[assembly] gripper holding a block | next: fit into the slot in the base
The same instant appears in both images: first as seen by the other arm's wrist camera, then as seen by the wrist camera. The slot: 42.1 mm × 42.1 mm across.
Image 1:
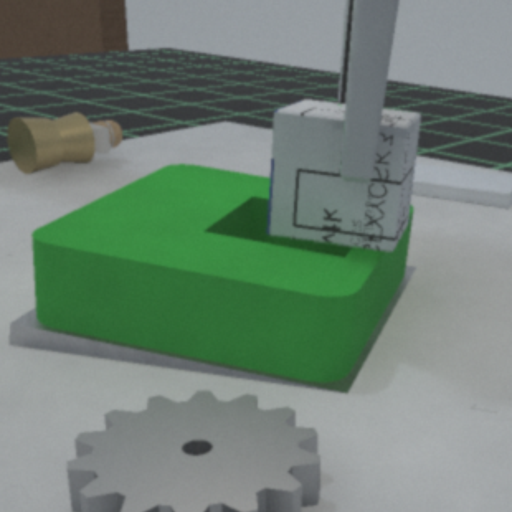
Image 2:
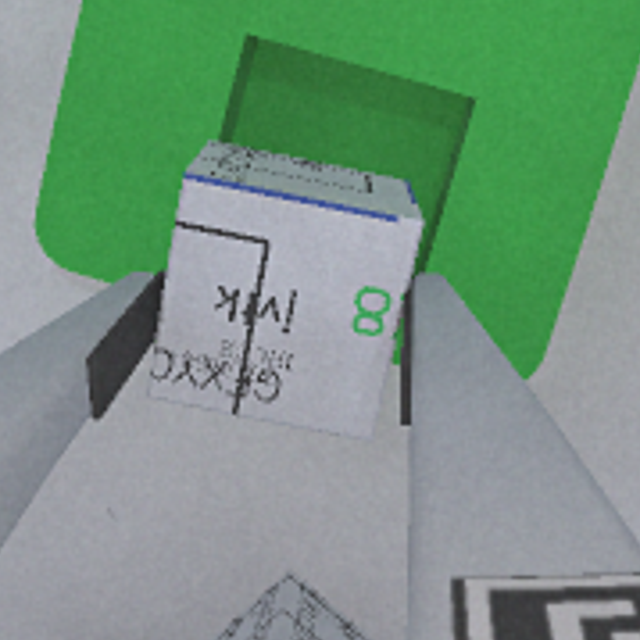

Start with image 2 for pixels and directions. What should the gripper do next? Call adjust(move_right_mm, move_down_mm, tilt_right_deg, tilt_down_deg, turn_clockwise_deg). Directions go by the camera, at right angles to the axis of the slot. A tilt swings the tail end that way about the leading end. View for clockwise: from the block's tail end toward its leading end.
adjust(7.3, -13.8, -4, 0, 3)
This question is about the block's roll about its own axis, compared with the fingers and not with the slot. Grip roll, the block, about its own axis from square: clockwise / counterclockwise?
Clockwise
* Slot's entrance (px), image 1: (294, 224)
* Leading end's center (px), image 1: (341, 230)
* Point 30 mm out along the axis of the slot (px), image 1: (302, 124)
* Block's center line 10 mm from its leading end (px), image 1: (344, 197)
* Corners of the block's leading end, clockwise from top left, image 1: (269, 235), (298, 211), (405, 225), (390, 252)
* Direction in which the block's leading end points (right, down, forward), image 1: [-0.10, 0.93, 0.36]
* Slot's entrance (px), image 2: (329, 179)
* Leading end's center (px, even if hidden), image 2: (289, 256)
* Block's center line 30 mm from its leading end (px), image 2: (281, 304)
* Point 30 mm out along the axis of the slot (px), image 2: (313, 215)
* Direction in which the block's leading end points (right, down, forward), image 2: [-0.07, -0.21, 0.97]
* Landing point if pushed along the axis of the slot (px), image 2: (290, 254)
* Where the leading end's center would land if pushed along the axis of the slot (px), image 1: (340, 236)
